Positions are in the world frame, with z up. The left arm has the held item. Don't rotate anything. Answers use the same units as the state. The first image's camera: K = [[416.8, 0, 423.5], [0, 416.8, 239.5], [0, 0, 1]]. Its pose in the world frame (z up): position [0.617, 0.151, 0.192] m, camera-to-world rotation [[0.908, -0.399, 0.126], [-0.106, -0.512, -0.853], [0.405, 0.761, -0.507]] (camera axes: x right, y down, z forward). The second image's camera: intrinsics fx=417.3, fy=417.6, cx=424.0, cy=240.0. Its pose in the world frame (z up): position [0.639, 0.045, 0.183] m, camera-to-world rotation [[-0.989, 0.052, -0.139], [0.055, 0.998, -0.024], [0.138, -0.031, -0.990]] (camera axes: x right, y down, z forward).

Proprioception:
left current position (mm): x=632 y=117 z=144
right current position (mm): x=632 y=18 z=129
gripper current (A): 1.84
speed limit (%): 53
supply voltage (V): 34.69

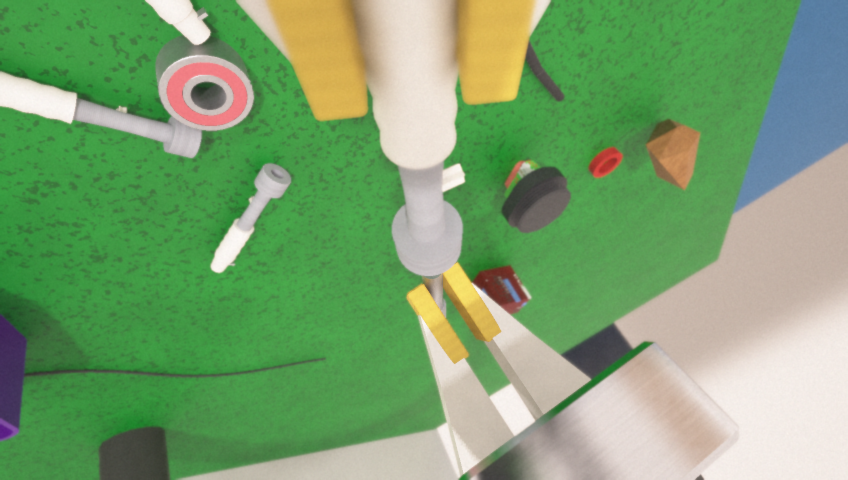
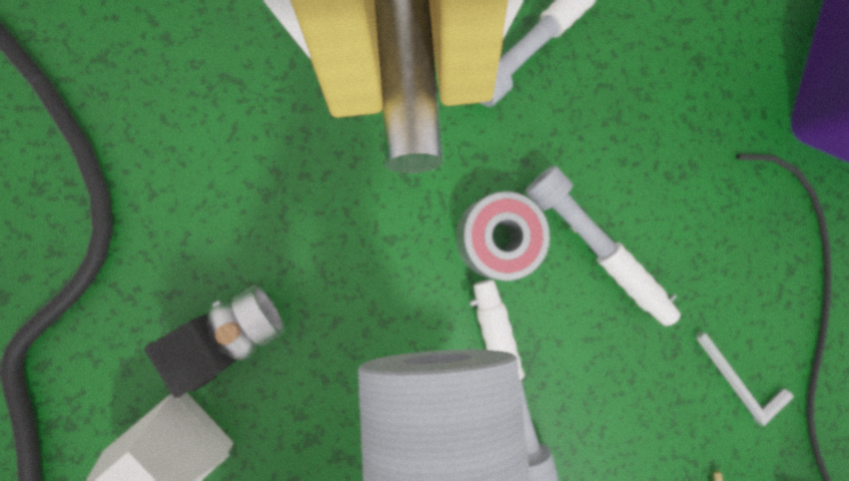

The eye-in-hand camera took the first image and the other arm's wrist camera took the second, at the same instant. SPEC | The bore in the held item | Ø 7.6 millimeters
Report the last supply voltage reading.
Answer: 34.69 V

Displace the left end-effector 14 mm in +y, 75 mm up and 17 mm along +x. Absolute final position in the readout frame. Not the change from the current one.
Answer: x=649 y=131 z=219

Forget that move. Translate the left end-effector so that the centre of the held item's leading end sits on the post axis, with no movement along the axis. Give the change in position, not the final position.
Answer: x=1 y=0 z=-2
